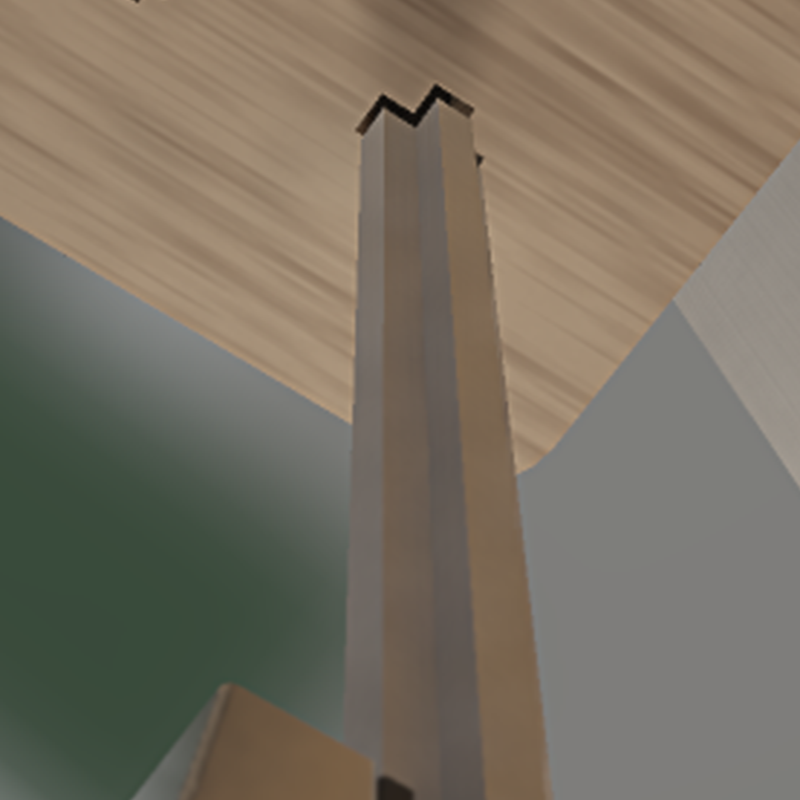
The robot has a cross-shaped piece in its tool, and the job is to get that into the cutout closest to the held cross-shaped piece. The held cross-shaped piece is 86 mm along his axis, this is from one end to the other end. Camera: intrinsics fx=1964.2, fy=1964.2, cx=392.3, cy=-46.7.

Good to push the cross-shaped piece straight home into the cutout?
Yes. It's lined up and straight, so slide it straight in.
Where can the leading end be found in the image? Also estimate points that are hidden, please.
(421, 154)
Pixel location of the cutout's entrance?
(420, 144)
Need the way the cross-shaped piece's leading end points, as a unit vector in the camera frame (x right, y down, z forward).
[0.00, -0.30, 0.95]
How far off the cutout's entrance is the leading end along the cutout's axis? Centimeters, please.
0.23 cm
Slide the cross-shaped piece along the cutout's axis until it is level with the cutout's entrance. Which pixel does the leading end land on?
(420, 142)
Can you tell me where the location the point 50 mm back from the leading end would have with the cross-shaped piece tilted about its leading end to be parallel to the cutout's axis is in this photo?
(436, 536)
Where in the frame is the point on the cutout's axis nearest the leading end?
(420, 156)
